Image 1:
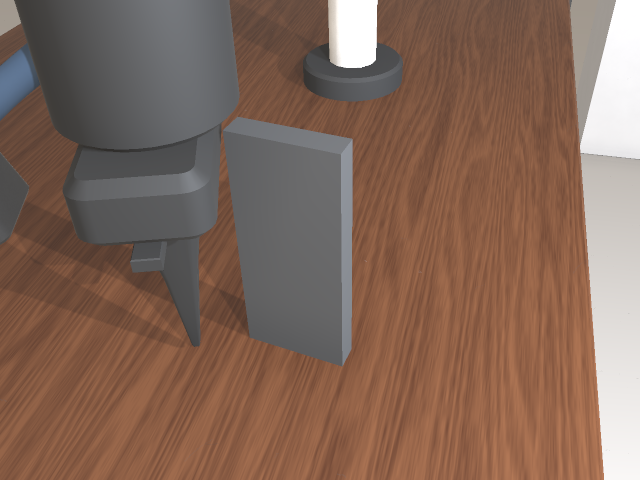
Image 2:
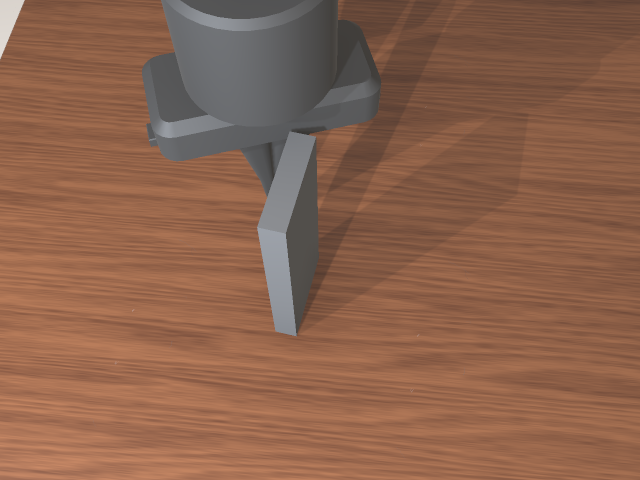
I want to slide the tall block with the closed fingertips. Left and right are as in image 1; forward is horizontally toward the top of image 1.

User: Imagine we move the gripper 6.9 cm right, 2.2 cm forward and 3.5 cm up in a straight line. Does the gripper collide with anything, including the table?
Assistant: Yes.
